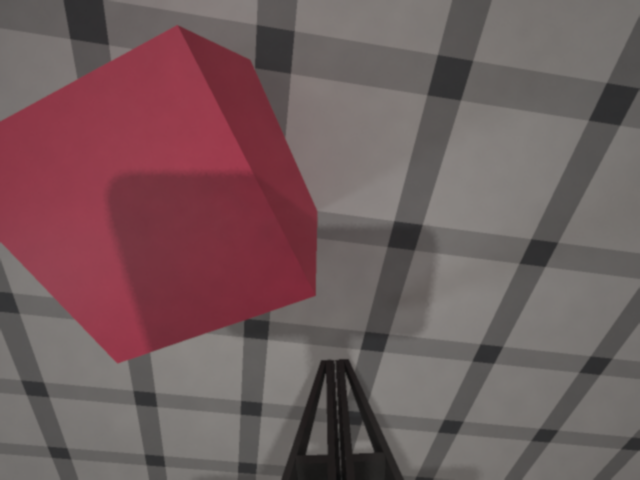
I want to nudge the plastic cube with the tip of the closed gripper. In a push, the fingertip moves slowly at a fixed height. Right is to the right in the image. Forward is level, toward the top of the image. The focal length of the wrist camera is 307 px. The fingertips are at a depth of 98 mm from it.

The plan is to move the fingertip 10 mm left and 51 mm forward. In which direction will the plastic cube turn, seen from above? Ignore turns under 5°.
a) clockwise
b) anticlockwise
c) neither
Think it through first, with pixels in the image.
The push goes from (335, 364) to (297, 213).
In the image, it goes mostly up.
The center of mass is at (190, 195). Projected to the push's height, it's at (200, 188).
The push's line passes right of the center of mass.
Pushing up, right of the center of mass, turns it counterclockwise.
Answer: b
